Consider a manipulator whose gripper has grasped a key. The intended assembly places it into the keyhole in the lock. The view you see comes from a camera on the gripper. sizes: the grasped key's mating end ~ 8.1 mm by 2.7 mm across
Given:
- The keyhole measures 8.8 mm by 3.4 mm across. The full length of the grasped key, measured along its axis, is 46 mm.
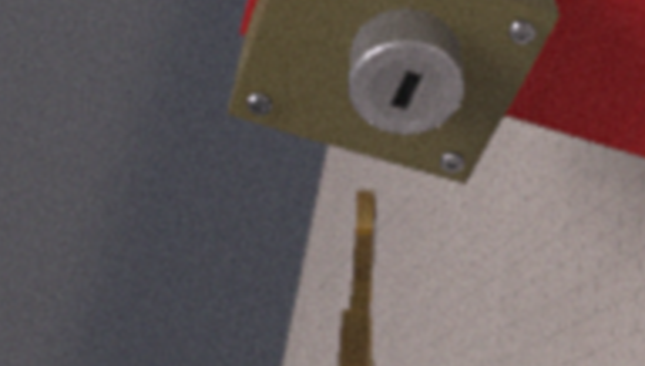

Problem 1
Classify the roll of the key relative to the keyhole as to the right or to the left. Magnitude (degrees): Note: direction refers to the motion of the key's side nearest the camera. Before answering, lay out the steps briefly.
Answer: Across its tip, its midline runs from (358, 195) to (375, 195)
Matched to the keyhole, that would run from (358, 193) to (374, 197)
So it's rolled about 21° to the left
Answer: Left, 21°
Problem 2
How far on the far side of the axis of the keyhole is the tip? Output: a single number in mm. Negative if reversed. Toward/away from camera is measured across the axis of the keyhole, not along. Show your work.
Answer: Tip at (366, 195), keyhole at (406, 90)
Gap along the axis ≈ 32.2 mm
Pushed straight in, it lands at (370, 78)
Its miss has a component of 11.2 px nearer to the camera
Scale that way ≈ 4.38 px/mm
Offset = 11.2 / 4.38 = 2.6 mm
Answer: -2.6
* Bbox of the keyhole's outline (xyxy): [389, 69, 423, 110]
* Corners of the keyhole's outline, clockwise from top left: (406, 69), (423, 75), (406, 110), (389, 105)
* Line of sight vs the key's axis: 45°
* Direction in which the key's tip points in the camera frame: [0.01, -0.56, 0.83]
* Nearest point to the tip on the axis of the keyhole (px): (408, 207)
